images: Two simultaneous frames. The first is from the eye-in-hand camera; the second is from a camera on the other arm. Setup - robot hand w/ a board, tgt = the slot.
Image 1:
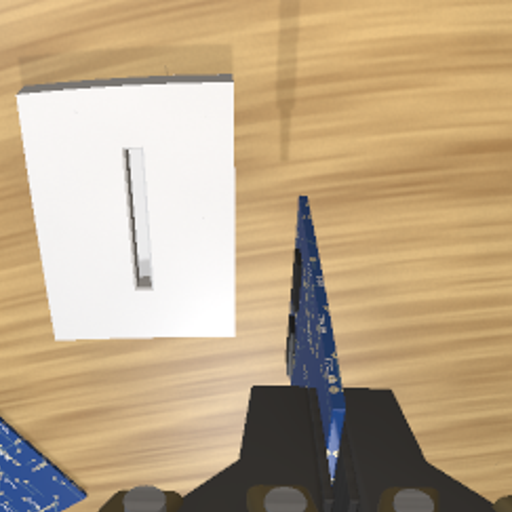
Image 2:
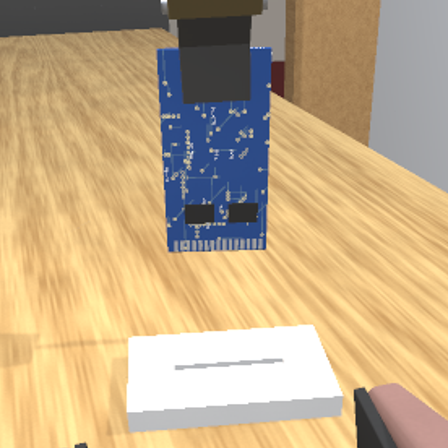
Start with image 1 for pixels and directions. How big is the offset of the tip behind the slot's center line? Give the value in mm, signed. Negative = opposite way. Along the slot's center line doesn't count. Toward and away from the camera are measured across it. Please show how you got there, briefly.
Image 1: tip at (296, 271), slot at (138, 222)
Image 2: tip at (217, 250), slot at (229, 362)
Let g be the gap along the axis, d the offset away from image 1's camera, and s the offset to the right in image 1
s ≈ 32.8 mm
In image 1 it looks 2.2 mm out along the axis: 0.43 g + 0.88 d - 0.2 s = 2.2
In image 2 it looks 37.7 mm out along the axis: 0.86 g + 0.02 d + 0.51 s = 37.7
Solving: g = 24.4 mm, d = -2.0 mm
Answer: -2.0
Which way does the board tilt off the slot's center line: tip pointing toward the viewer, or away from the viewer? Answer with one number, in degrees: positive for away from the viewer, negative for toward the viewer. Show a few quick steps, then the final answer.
Tip at (296, 271)
30 mm back along its center line: (308, 364)
If it were straight, that would be at (310, 361)
The difference has a component of 3.1 px away from the viewer
At about 5.06 px/mm, that's 3.1 / 5.06 = 0.6 mm
Its back end leans asin(0.6 / 30) = 1° that way, so its tip points toward the viewer
Answer: -1
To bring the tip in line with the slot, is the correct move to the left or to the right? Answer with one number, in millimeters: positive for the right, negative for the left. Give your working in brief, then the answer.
Tip at (296, 271), slot at (138, 222)
Gap along the axis ≈ 24.3 mm
Pushed straight in, it lands at (288, 219)
Its miss has a component of 149.9 px to the right
Scale that way ≈ 4.57 px/mm
Offset = 149.9 / 4.57 = 32.8 mm
Answer: -32.8
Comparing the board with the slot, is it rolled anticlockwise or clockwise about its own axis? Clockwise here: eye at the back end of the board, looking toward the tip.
clockwise
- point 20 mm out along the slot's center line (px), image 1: (129, 264)
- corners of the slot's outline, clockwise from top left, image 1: (124, 150), (140, 149), (151, 288), (137, 289)
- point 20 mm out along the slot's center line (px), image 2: (227, 305)
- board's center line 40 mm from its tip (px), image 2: (215, 124)
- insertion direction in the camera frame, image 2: [0.02, 0.82, 0.57]
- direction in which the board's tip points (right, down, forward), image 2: [0.00, 0.82, 0.58]
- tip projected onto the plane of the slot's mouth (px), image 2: (219, 315)
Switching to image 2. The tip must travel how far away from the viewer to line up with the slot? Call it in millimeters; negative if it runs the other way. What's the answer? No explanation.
-32.7
